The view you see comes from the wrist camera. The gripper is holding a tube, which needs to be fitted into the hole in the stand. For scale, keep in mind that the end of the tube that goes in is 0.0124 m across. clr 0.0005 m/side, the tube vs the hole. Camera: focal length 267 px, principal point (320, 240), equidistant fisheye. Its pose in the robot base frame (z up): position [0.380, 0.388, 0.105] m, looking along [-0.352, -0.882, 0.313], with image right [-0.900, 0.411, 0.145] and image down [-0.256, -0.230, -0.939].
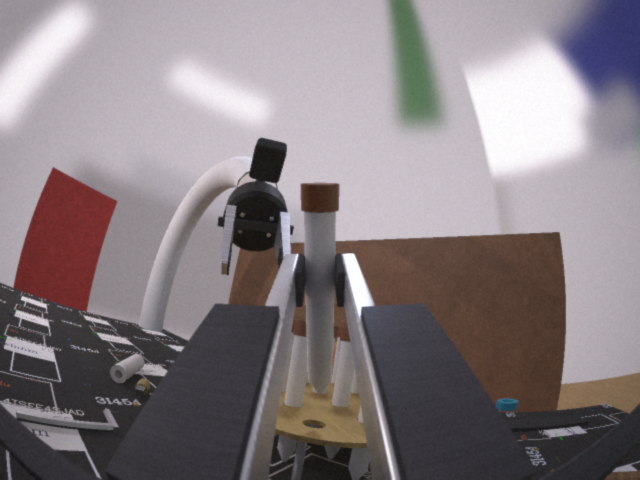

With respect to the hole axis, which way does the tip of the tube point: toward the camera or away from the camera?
Away
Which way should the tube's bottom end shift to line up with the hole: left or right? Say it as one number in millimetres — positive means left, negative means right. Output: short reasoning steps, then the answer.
Tip at (319, 391), hole at (314, 423)
Gap along the axis ≈ 20.9 mm
Pushed straight in, it lands at (314, 425)
Its miss has a component of 0.4 px right
Scale that way ≈ 1.81 px/mm
Offset = 0.4 / 1.81 = 0.2 mm
=> 0.2
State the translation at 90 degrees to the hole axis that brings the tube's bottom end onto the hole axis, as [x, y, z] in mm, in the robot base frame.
[-1.3, -3.0, 0.0]
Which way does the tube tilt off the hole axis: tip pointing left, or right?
Right
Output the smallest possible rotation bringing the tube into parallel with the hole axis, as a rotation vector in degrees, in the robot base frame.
[27, -21, 0]
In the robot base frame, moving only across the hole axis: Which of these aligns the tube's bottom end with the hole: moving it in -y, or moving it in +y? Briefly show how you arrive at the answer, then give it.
Move right ≈ -0.2 mm, along [-0.89, 0.45, 0.00]
Move away from the camera ≈ 3.2 mm, along [-0.45, -0.89, 0.00]
y: -0.2 × 0.45 + 3.2 × -0.89 = -2.9 mm
=> -y
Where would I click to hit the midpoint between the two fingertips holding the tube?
(319, 268)
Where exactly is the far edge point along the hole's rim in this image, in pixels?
(315, 420)
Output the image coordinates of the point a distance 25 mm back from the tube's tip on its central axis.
(319, 358)
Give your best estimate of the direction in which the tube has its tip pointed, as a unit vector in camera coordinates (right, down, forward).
[0.00, 0.97, 0.25]
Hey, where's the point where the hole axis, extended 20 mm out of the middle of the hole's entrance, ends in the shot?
(319, 391)
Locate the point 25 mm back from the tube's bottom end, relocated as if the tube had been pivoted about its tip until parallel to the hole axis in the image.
(326, 348)
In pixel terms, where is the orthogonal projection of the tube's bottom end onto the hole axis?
(319, 390)
